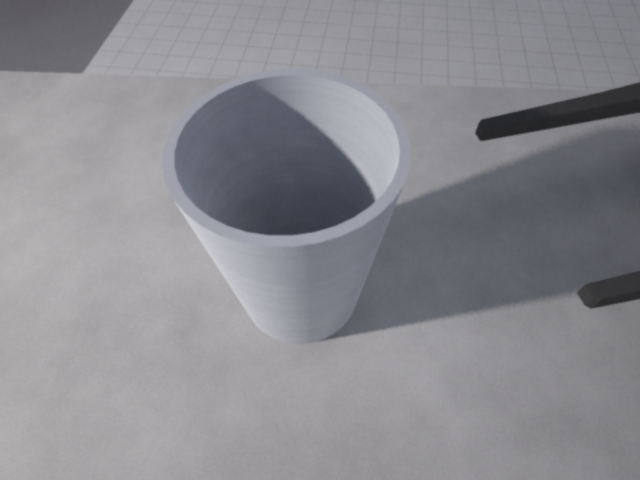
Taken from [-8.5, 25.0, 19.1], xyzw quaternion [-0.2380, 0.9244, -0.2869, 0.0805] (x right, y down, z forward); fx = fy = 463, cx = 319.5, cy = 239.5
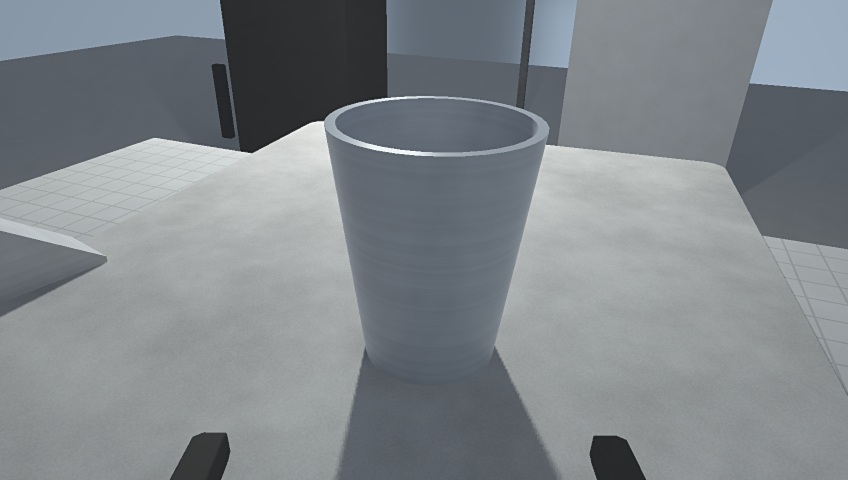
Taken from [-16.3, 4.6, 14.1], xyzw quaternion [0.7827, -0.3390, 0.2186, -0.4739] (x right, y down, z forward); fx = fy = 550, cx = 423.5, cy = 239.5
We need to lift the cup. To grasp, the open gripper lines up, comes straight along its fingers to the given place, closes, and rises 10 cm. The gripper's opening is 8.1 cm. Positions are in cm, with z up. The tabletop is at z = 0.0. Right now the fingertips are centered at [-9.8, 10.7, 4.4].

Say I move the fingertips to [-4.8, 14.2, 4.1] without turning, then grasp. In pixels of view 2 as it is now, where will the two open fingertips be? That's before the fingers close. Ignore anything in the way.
[313, 301] and [562, 304]

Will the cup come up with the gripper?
No

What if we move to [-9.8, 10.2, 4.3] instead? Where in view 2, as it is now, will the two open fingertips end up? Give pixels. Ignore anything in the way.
[240, 458] and [608, 461]

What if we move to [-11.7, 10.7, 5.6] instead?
[130, 452] and [555, 455]

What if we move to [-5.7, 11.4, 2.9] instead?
[349, 388] and [624, 390]

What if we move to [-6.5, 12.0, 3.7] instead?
[314, 368] and [600, 370]
